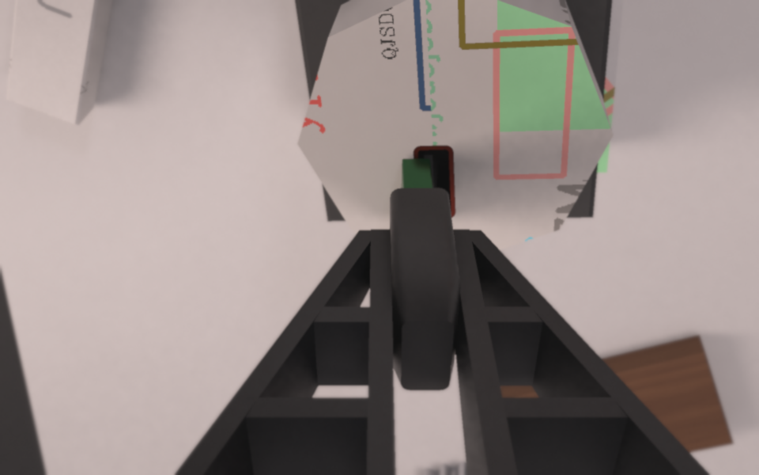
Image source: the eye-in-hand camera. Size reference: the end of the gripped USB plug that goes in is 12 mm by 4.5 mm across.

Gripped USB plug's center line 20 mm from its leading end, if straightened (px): [406, 264]
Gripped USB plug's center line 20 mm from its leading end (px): [420, 264]
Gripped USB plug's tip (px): [415, 190]
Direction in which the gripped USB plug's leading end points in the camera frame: [0.00, -0.59, 0.81]
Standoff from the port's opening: 0.4 mm
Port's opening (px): [434, 183]
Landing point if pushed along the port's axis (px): [415, 188]

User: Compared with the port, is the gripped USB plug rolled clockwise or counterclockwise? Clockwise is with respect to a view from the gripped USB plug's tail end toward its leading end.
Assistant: Clockwise

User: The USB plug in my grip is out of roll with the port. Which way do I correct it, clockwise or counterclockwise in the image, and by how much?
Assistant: Counterclockwise, by 4.9°.

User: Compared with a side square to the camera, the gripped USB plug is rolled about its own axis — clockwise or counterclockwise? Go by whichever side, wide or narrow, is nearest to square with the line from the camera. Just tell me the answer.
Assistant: Clockwise

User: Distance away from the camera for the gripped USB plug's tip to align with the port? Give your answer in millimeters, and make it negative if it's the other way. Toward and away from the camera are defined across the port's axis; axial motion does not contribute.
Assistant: -1.4

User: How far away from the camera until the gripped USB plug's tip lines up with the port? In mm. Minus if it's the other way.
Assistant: -1.4

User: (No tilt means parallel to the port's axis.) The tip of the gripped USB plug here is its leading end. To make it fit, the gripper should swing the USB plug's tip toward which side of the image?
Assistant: Right

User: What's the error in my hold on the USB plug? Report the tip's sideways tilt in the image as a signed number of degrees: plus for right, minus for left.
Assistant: -5.7°
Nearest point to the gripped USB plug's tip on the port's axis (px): [434, 184]

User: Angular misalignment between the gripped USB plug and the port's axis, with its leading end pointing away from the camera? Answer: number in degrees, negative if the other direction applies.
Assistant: 0.6
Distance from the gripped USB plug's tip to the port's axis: 3.4 mm
